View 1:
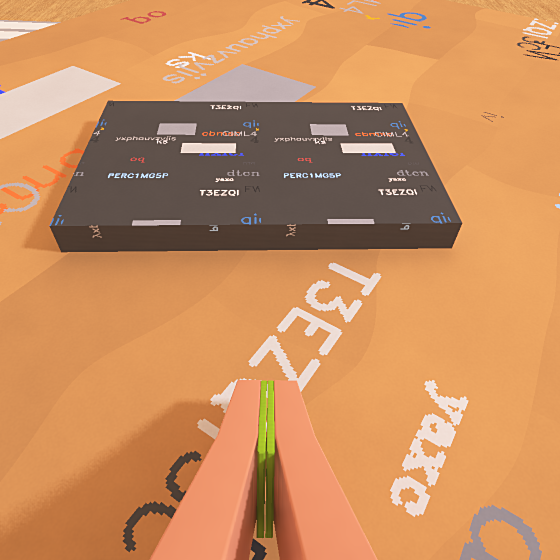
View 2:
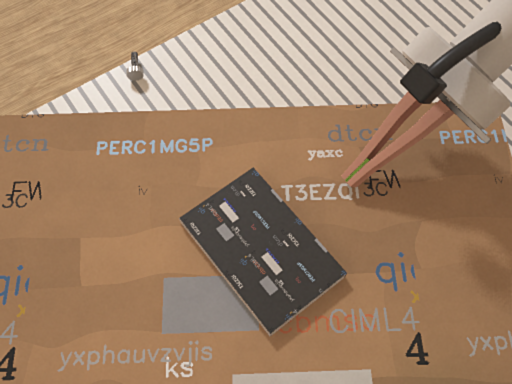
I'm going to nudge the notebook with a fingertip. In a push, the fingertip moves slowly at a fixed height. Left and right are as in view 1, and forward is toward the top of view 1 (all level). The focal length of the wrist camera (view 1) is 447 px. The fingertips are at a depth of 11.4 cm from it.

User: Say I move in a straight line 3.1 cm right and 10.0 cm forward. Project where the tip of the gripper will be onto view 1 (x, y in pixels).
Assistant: (347, 185)

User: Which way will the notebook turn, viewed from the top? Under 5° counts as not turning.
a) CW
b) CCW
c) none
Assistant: b

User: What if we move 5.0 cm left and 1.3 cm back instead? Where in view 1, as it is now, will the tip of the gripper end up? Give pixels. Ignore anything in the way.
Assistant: (52, 462)

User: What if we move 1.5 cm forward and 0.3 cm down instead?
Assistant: (267, 369)

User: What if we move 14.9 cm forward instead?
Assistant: (273, 123)
